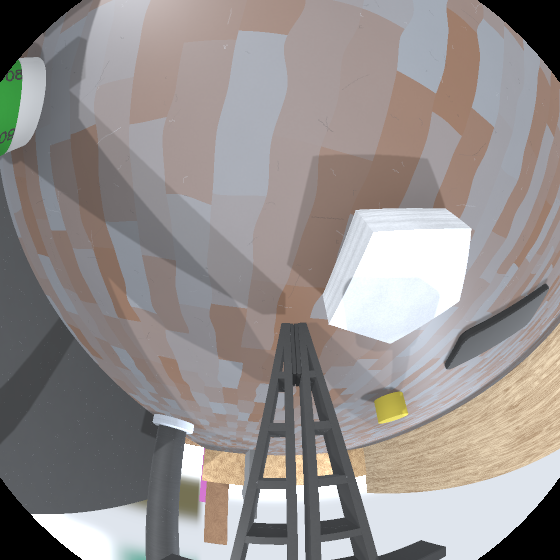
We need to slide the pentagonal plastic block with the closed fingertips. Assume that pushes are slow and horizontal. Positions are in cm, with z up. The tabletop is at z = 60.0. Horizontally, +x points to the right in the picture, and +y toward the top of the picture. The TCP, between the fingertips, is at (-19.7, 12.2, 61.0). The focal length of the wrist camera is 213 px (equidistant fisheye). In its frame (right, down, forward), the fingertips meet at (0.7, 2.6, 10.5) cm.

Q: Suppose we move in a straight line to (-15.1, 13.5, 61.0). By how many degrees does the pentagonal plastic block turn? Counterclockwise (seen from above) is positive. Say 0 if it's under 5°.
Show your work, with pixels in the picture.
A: The push goes from (293, 332) to (385, 313).
In the picture, it goes mostly right.
The center of mass is at (402, 280).
The push's line passes below the center of mass.
Pushing right, below the center of mass, turns it counterclockwise.
Answer: 23

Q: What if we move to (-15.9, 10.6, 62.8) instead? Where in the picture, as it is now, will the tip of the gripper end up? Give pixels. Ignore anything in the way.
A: (364, 372)
